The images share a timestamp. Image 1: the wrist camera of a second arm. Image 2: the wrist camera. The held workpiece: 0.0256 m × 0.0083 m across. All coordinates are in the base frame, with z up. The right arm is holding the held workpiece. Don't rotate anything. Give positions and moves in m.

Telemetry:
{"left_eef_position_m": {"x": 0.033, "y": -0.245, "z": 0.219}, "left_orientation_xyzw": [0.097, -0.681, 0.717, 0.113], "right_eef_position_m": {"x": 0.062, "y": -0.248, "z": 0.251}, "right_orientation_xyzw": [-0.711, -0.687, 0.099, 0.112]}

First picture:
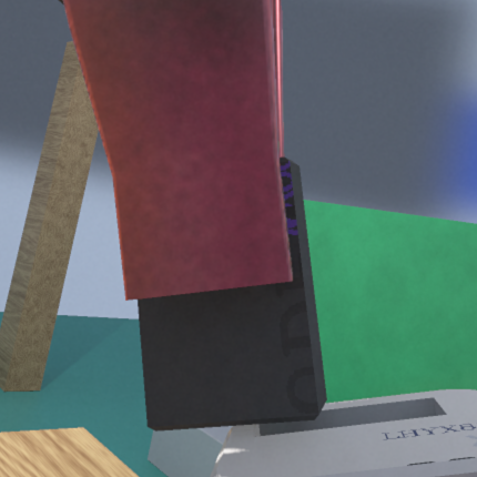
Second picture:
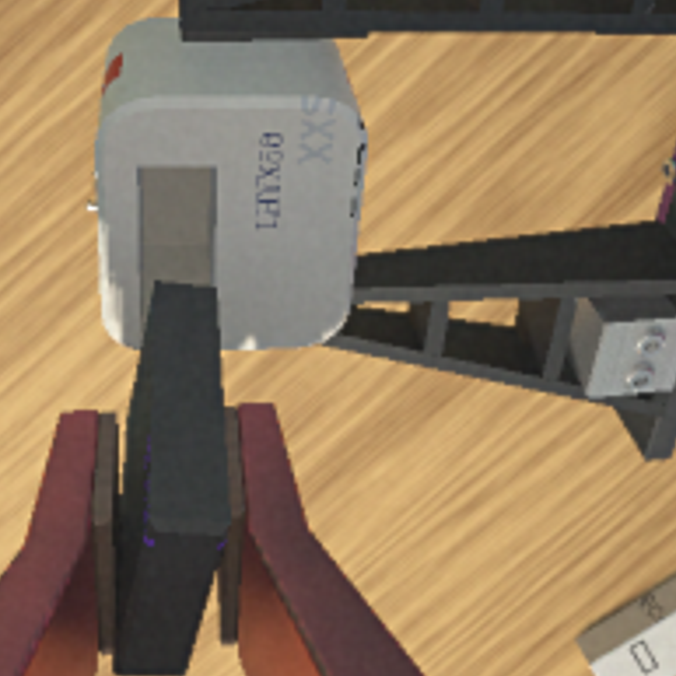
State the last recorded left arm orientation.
[0.097, -0.681, 0.717, 0.113]

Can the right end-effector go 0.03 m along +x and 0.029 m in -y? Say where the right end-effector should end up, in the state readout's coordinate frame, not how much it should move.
{"x": 0.092, "y": -0.277, "z": 0.251}
